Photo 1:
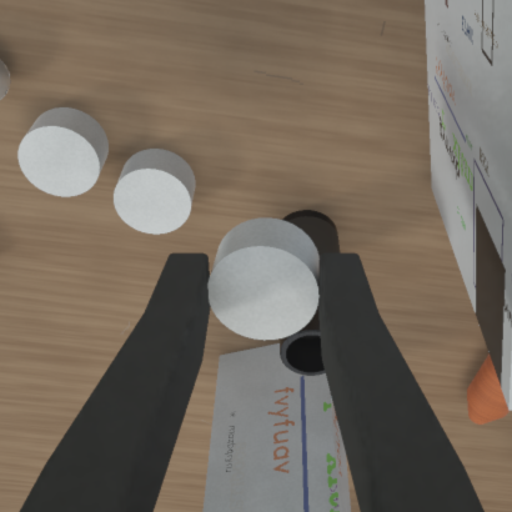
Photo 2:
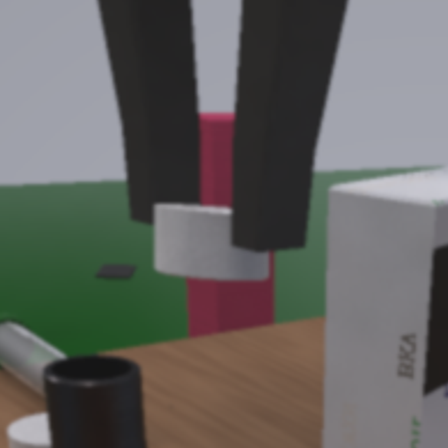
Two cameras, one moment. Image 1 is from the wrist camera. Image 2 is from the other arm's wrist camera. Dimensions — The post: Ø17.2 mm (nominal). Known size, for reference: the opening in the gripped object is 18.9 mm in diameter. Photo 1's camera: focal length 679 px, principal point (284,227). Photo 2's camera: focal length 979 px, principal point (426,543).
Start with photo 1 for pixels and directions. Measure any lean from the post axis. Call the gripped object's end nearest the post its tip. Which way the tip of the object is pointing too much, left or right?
It points too much to the right.
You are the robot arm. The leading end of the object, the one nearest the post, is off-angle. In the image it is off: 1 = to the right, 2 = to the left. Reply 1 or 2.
1
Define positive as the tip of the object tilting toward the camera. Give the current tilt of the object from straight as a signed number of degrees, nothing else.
-7
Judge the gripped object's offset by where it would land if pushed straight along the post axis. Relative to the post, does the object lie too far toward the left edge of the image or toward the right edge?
It lies too far toward the left edge.
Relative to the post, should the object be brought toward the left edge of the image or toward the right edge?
It should be brought toward the right edge.
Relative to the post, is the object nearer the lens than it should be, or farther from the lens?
Nearer
